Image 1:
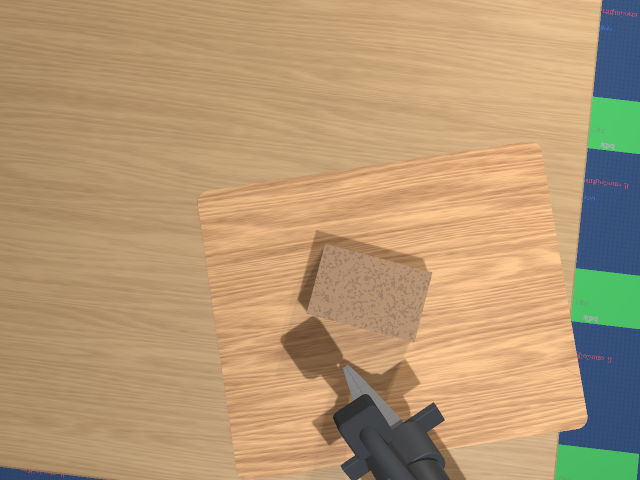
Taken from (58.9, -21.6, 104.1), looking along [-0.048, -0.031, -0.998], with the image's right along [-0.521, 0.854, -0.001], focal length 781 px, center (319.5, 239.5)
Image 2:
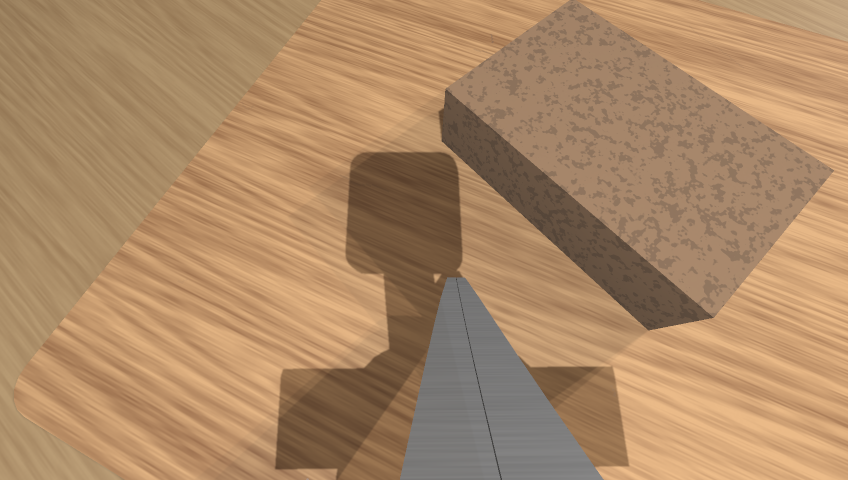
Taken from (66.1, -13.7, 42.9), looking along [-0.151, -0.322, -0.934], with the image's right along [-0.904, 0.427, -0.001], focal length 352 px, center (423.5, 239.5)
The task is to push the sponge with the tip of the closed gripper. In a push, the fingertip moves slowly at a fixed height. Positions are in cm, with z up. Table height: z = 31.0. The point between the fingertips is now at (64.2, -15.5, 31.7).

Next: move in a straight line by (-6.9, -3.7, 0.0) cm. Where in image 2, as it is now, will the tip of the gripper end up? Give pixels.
(569, 131)

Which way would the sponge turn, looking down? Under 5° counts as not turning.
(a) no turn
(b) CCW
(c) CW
c
